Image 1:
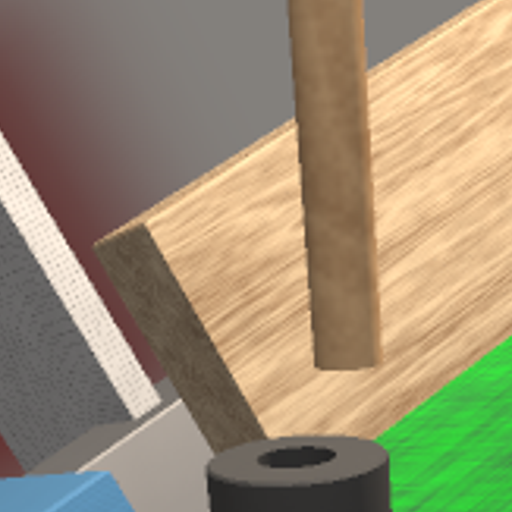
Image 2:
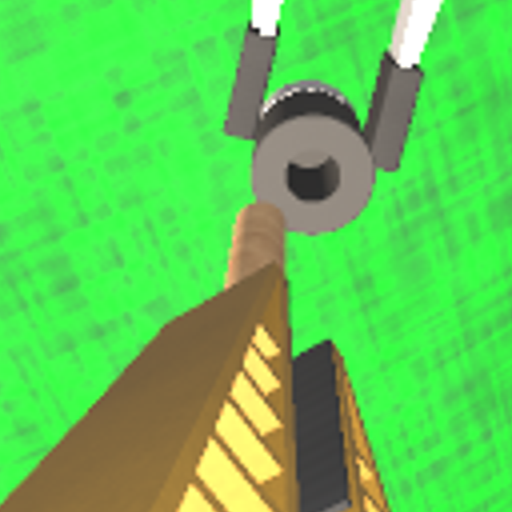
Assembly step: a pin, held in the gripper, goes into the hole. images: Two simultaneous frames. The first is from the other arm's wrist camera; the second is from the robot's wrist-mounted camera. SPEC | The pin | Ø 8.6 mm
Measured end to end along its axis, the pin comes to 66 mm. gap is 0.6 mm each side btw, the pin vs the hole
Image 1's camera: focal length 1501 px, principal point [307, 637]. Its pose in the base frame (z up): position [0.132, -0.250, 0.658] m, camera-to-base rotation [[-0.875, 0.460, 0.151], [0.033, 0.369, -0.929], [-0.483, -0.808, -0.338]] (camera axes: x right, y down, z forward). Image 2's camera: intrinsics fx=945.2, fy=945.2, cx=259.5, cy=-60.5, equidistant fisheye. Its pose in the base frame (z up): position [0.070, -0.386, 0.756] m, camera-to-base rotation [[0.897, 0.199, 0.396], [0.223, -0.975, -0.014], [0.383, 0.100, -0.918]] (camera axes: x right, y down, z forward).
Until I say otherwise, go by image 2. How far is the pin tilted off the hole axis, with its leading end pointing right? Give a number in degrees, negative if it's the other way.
0
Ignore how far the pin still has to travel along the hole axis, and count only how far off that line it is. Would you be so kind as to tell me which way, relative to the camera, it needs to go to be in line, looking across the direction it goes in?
Toward the camera
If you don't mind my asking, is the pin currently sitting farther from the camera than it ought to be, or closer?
farther
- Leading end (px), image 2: [260, 225]
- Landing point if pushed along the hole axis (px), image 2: [261, 209]
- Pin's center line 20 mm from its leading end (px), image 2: [257, 266]
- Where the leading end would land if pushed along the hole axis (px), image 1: [353, 435]
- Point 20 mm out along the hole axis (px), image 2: [317, 208]
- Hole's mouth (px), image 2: [313, 176]
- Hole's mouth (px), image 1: [296, 457]
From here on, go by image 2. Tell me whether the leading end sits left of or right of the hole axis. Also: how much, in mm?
Left, 9.2 mm
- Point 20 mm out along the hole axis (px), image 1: [283, 290]
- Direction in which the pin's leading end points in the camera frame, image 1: [0.08, 0.93, 0.37]
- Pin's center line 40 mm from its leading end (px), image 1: [325, 15]
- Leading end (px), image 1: [348, 363]
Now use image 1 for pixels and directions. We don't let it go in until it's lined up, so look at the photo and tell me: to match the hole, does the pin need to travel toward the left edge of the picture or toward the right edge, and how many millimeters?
Toward the left edge, 7.2 mm
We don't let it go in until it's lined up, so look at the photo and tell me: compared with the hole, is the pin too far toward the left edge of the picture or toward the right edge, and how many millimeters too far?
Toward the right edge, 7.2 mm
